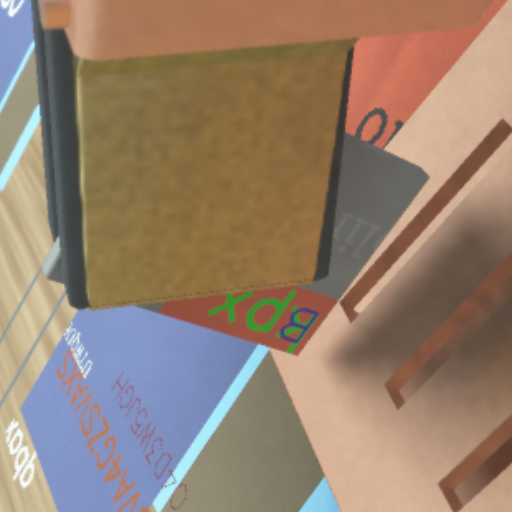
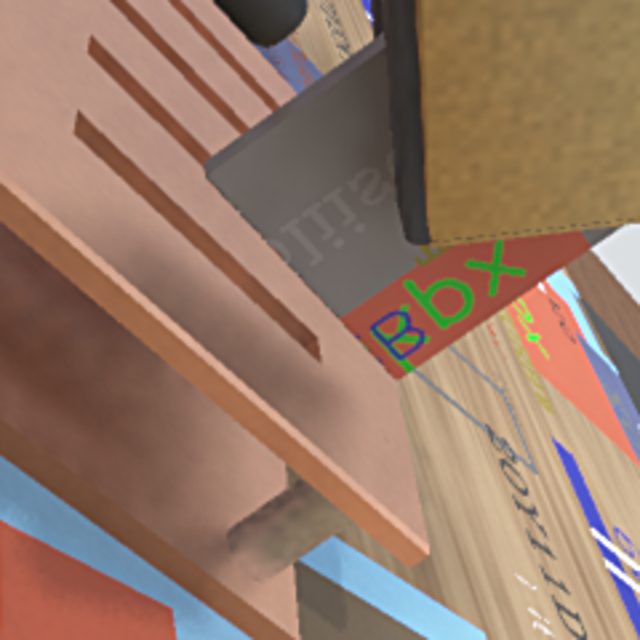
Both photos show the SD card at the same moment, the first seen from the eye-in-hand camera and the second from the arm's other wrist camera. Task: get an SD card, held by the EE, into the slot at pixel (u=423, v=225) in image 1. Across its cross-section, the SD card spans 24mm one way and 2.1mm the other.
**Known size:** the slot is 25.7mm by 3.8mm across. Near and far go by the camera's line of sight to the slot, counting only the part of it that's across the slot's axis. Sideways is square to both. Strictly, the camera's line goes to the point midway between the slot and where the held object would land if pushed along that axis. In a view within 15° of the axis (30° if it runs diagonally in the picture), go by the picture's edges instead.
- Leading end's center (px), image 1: (357, 266)
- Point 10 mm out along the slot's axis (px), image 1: (355, 187)
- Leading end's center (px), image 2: (305, 279)
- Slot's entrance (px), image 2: (206, 244)
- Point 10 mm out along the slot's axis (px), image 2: (312, 163)
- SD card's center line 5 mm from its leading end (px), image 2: (358, 242)
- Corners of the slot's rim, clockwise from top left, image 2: (77, 109), (318, 337), (321, 365), (73, 133)
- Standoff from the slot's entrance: 3.3 mm
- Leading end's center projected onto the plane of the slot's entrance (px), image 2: (271, 304)
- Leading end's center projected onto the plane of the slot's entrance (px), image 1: (379, 276)
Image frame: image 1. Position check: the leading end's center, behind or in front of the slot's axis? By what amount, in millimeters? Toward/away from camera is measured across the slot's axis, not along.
Behind, 2.1 mm
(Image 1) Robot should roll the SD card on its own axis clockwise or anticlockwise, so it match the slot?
clockwise
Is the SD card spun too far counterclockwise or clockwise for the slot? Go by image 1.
Counterclockwise
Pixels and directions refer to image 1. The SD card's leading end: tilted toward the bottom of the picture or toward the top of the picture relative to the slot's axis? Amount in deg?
Up, 4°
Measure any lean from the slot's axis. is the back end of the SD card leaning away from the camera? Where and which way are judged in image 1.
no
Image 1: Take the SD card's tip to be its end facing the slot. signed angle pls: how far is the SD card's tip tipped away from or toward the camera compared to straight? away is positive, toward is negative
+2°
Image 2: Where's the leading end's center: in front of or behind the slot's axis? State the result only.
Behind
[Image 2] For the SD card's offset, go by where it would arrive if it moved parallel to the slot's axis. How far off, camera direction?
3.3 mm too far from the camera.
